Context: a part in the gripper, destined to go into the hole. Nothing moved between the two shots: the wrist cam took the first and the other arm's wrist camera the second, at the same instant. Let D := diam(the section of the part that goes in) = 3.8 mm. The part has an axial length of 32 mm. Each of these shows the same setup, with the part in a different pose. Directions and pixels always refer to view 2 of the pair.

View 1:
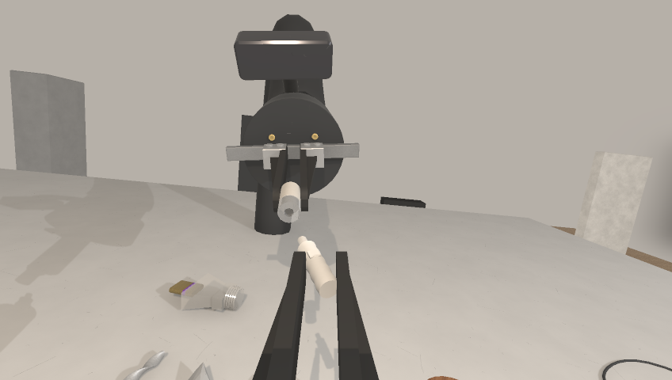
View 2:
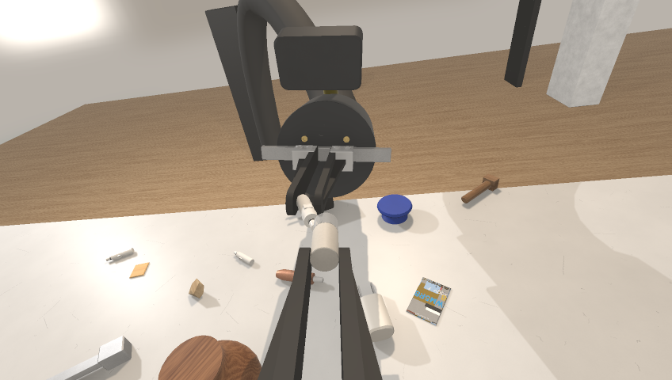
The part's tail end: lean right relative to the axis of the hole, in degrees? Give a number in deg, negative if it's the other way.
-16
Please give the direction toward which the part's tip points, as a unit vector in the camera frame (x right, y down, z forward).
[0.27, 0.36, -0.89]

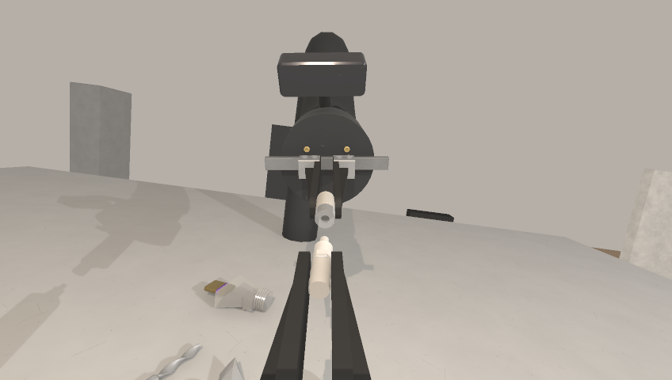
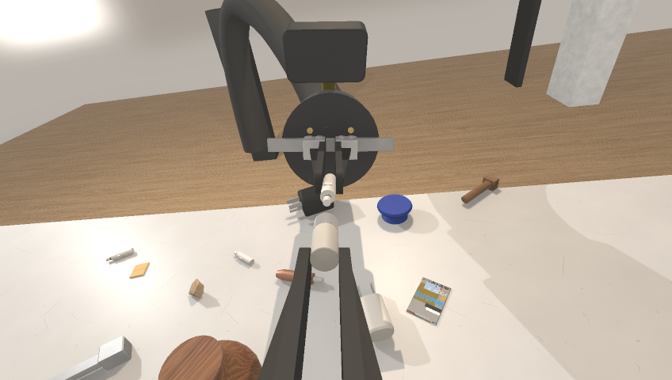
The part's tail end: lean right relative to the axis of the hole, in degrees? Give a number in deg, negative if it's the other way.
2
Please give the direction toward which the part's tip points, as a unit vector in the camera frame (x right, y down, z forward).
[-0.05, 0.38, -0.92]

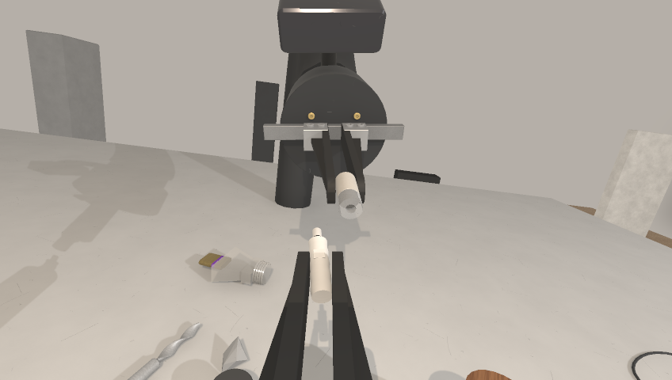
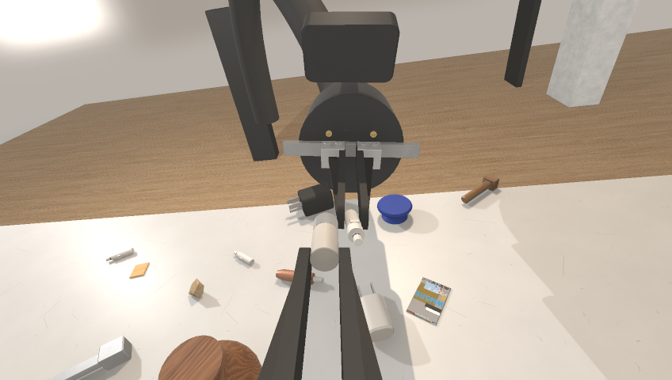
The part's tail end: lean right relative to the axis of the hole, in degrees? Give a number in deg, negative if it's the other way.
-3
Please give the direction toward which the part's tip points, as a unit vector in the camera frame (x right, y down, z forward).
[0.04, 0.28, -0.96]

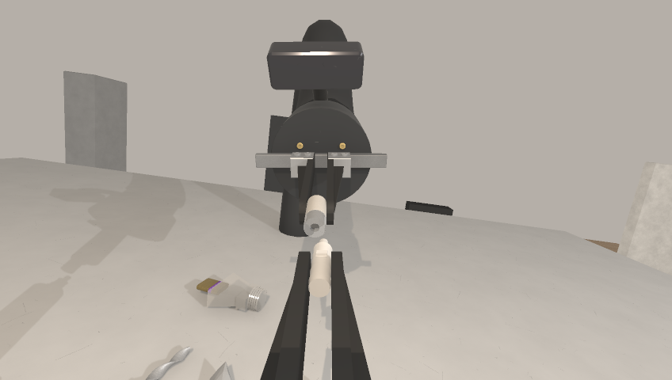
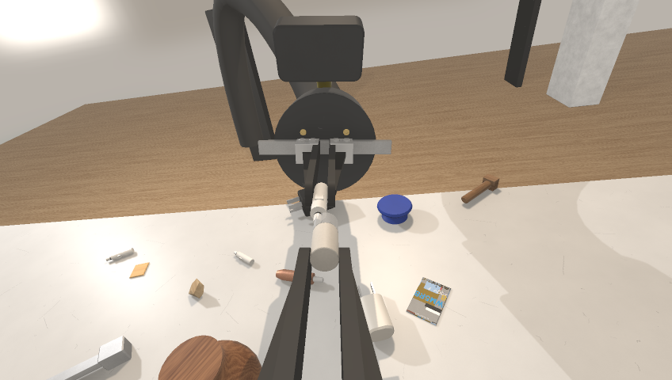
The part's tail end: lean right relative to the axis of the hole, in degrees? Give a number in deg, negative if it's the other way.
1
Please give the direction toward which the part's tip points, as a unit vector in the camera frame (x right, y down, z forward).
[-0.03, 0.47, -0.88]

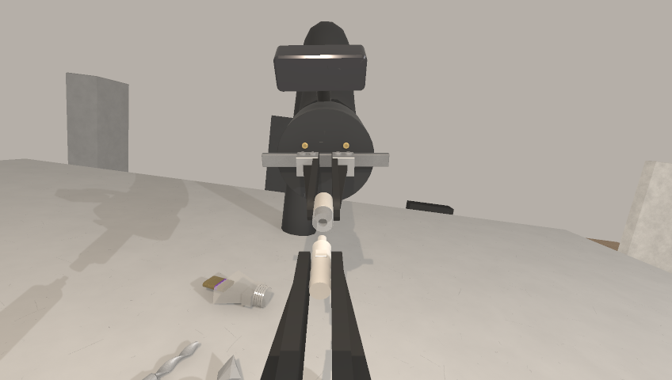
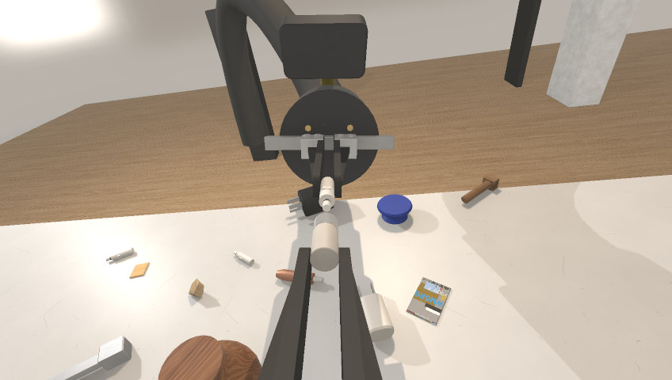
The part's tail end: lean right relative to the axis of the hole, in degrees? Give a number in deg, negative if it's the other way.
0
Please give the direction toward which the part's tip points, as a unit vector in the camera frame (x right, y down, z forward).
[-0.01, 0.39, -0.92]

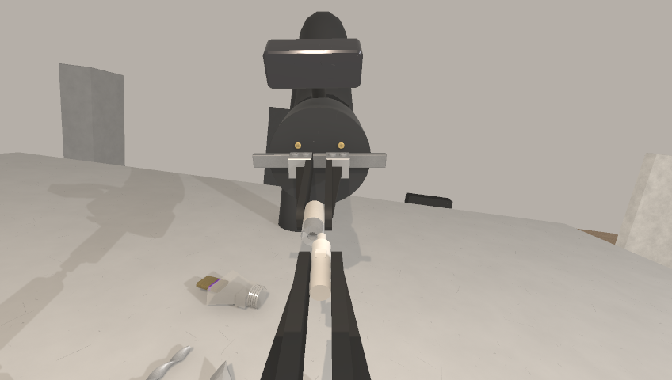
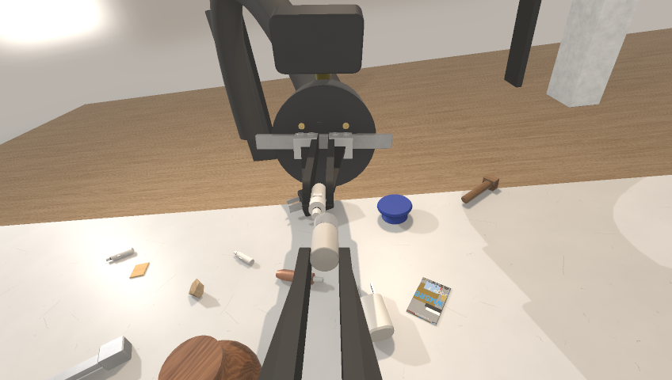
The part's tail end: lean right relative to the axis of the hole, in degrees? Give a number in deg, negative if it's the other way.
0
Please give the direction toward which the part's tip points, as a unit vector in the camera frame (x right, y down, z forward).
[-0.01, 0.36, -0.93]
